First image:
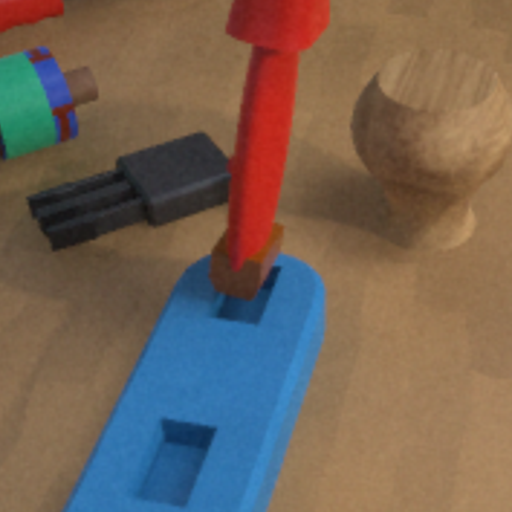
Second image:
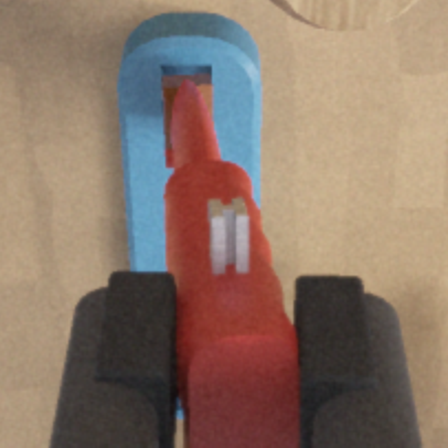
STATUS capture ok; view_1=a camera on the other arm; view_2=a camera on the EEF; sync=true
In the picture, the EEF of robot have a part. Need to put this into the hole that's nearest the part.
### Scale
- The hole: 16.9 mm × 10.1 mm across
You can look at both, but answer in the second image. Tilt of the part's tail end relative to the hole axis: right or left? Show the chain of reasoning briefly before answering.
Leading end at (185, 105)
50 mm back along its center line: (211, 241)
If it were straight, that would be at (170, 305)
The difference has a component of 35.5 px right
At about 6.61 px/mm, that's 35.5 / 6.61 = 5.4 mm
Its tail end leans asin(5.4 / 50) = 6° that way, so its leading end points left
Answer: Right
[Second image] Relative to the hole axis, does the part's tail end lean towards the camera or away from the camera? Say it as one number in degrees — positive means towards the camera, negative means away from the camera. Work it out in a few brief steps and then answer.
Leading end at (185, 105)
50 mm back along its center line: (211, 241)
If it were straight, that would be at (170, 305)
The difference has a component of 57.5 px towards the camera
At about 4.86 px/mm, that's 57.5 / 4.86 = 11.8 mm
Its tail end leans asin(11.8 / 50) = 14° that way, so its leading end points away from the camera
Answer: 14
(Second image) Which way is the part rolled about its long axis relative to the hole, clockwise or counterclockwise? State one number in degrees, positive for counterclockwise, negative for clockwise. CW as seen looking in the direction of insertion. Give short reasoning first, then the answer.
Across its leading end, its midline runs from (168, 106) to (202, 104)
Matched to the hole, that would run from (168, 106) to (202, 104)
So it's rolled about 0°
Answer: 0
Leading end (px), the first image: (243, 281)
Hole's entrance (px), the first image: (244, 291)
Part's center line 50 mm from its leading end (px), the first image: (281, 9)
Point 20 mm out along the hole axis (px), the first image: (237, 204)
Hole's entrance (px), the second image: (187, 99)
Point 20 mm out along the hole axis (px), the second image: (182, 166)
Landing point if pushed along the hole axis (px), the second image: (185, 98)
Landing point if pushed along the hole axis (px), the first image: (243, 290)
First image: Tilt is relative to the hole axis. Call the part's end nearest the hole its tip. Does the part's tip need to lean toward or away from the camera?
It needs to lean away from the camera.
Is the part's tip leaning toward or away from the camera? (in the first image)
It's leaning toward the camera.
